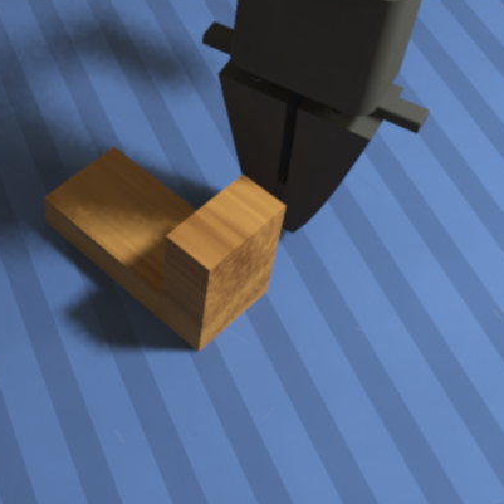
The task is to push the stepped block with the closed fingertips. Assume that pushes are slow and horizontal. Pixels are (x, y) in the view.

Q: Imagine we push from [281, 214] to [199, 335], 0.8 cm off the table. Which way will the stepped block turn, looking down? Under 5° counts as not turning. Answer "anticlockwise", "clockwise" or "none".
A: clockwise
